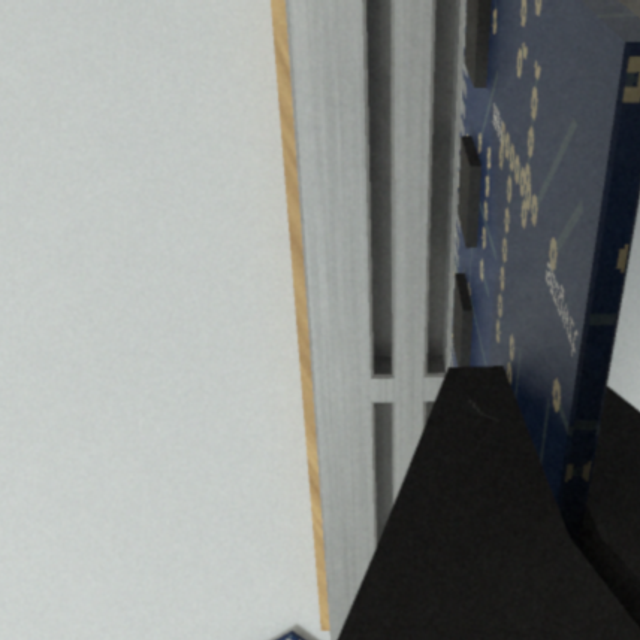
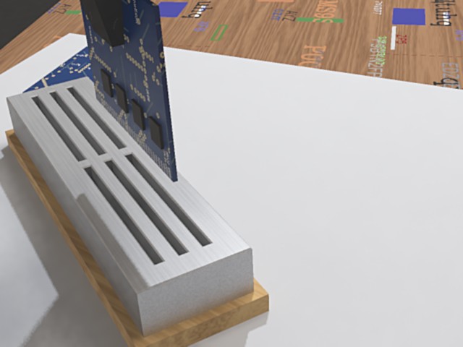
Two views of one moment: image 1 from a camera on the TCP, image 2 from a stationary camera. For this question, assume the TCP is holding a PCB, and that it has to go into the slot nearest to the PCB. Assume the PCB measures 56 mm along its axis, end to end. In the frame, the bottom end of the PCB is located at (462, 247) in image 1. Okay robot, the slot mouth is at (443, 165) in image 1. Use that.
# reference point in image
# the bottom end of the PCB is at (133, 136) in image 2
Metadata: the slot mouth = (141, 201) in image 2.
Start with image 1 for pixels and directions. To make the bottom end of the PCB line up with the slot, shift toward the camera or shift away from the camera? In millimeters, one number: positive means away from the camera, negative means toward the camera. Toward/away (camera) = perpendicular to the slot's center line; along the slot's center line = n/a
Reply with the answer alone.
0.6
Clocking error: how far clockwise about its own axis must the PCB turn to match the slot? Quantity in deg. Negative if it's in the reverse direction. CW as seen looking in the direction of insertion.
0
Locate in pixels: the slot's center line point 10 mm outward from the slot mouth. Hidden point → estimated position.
(449, 192)
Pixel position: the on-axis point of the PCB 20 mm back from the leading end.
(483, 337)
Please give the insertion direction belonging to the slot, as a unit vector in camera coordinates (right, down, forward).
[0.01, -0.60, 0.80]
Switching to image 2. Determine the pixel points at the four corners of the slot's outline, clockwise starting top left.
(103, 161), (111, 158), (187, 251), (179, 254)
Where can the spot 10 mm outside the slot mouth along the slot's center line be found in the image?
(138, 178)
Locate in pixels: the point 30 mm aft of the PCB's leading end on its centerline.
(121, 54)
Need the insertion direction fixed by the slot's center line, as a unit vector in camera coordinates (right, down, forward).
[0.05, 0.84, 0.54]
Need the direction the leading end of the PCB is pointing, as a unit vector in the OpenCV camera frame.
[0.05, 0.84, 0.54]
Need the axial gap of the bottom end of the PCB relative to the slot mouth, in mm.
27.7 mm
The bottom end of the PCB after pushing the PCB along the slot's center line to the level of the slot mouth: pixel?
(142, 202)
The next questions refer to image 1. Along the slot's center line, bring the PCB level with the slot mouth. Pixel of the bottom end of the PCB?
(442, 161)
